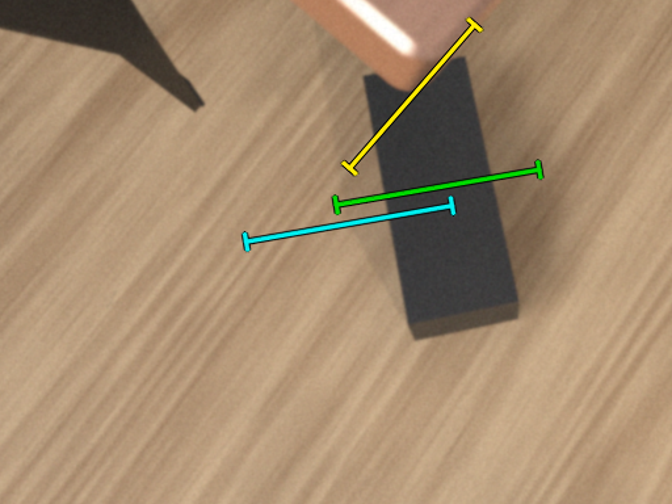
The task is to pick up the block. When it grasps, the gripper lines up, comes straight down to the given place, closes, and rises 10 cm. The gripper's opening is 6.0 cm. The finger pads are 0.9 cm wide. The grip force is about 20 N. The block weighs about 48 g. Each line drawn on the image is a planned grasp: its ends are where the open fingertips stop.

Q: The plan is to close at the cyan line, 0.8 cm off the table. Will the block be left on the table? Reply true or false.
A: true
